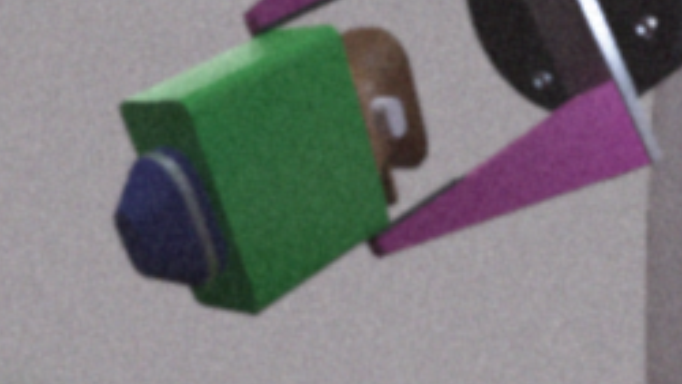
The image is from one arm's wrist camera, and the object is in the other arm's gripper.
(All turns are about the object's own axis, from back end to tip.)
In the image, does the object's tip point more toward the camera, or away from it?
toward

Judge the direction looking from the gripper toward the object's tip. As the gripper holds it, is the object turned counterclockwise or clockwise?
counterclockwise

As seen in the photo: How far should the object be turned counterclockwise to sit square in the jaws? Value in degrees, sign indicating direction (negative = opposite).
20

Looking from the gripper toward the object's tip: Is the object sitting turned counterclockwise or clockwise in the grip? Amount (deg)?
20° counterclockwise

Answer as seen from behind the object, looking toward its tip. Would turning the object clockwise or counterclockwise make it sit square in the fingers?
clockwise
